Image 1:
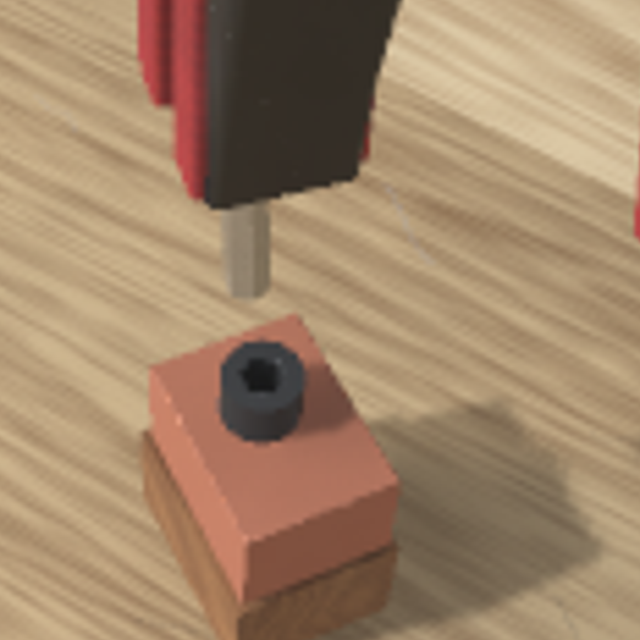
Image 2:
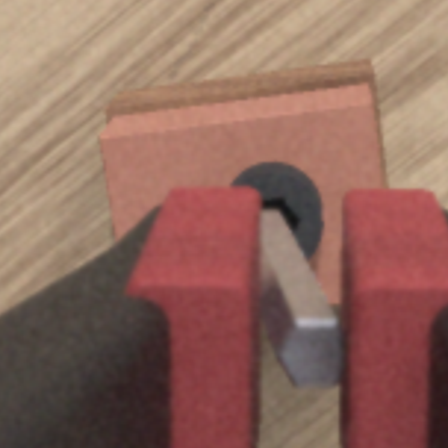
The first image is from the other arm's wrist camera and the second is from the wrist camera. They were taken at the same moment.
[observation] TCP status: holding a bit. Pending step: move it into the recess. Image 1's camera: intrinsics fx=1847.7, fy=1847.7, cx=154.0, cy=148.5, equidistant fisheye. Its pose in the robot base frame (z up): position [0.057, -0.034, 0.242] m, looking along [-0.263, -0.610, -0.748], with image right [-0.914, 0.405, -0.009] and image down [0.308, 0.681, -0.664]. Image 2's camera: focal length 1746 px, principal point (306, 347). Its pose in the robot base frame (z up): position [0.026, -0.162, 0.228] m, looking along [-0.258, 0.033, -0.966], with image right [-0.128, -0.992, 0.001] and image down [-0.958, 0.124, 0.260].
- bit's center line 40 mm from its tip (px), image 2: (304, 330)
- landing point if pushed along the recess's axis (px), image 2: (267, 197)
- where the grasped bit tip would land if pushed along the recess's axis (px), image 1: (242, 383)
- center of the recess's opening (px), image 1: (263, 375)
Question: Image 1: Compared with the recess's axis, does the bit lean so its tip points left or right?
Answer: right
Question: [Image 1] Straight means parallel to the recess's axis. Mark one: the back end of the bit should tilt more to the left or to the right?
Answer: right
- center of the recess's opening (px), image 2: (271, 224)
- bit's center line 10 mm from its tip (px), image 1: (245, 229)
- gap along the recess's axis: 21 mm
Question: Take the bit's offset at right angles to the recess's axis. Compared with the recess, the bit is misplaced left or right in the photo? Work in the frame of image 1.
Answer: Left
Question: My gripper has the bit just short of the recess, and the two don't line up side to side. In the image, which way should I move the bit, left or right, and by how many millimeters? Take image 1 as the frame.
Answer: Right, 3 mm
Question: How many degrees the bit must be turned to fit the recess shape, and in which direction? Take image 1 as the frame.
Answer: 8° counterclockwise
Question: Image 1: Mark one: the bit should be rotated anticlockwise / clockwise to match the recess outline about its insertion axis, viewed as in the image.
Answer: anticlockwise
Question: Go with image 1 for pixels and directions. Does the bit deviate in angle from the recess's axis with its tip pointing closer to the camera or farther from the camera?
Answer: closer
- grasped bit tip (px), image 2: (263, 235)
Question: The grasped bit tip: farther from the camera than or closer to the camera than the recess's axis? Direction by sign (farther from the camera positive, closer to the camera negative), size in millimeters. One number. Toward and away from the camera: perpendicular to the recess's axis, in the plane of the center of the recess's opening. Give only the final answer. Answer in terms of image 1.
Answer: -1
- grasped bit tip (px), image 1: (247, 286)
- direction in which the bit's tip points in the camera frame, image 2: [-0.10, -0.24, 0.97]
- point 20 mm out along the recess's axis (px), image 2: (267, 264)
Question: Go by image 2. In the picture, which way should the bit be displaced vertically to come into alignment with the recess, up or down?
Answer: Down
